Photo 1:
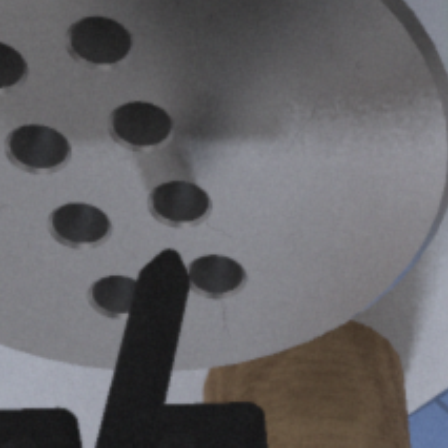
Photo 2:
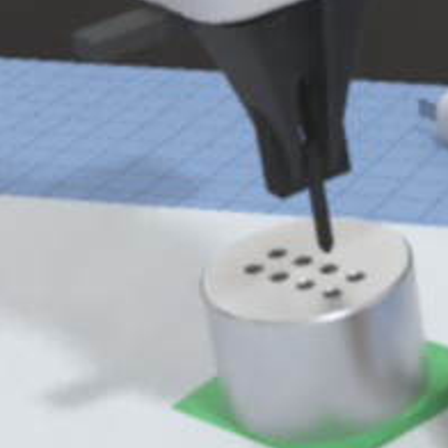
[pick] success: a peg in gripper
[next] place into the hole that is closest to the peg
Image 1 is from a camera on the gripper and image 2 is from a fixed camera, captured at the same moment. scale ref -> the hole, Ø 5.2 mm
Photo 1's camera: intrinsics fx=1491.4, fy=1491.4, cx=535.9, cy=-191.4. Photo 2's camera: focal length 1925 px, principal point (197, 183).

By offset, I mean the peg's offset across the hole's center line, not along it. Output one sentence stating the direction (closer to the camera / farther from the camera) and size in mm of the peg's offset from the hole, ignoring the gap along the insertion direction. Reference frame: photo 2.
The peg is 0.8 mm closer to the camera.
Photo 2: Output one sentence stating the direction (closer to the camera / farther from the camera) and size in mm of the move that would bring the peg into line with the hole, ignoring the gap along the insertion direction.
Move it 0.8 mm farther from the camera.
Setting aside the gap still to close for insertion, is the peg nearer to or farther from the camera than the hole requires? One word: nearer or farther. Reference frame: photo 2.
nearer
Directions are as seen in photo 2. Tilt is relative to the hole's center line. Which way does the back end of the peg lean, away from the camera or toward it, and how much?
Toward the camera, 2 degrees.
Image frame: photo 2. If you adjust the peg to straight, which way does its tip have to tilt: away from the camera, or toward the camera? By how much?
Toward the camera, 2 degrees
